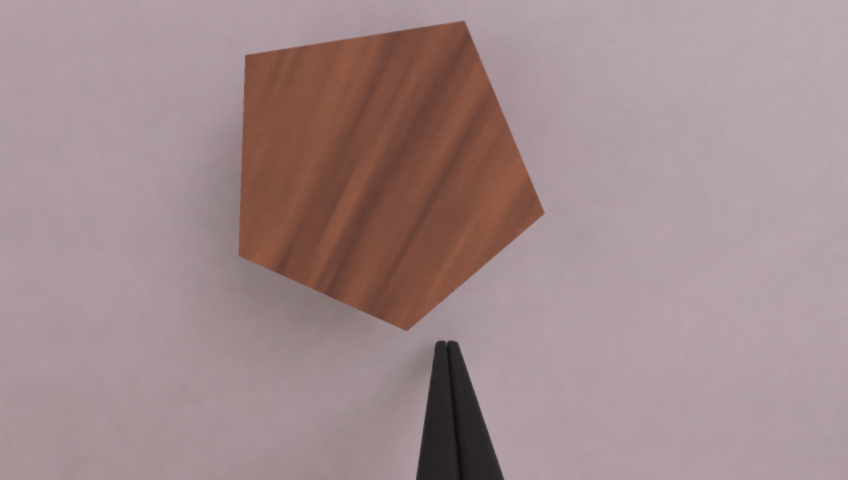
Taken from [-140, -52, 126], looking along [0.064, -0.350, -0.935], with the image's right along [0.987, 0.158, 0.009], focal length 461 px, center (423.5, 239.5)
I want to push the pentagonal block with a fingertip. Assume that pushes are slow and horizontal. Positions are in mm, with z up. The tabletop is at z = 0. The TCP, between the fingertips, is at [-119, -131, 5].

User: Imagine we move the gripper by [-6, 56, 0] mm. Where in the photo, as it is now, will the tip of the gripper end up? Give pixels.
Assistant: [461, 165]

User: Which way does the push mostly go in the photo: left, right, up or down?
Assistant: up

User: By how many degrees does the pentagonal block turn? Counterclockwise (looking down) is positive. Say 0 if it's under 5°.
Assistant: 23
